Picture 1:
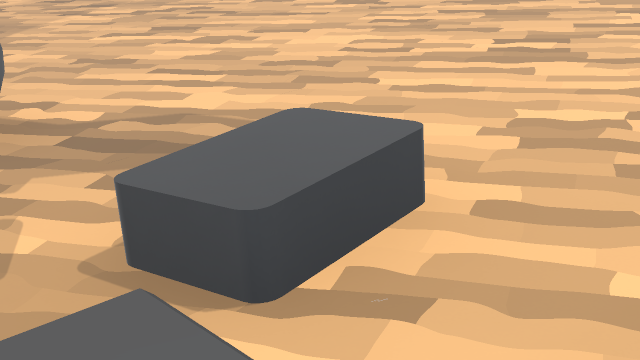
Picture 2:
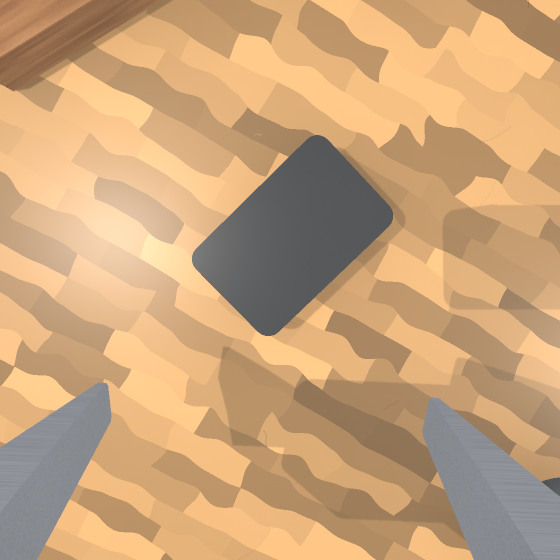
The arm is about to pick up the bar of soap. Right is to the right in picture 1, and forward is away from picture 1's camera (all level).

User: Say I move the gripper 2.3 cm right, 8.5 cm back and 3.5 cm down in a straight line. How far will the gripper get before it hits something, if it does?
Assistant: All the way
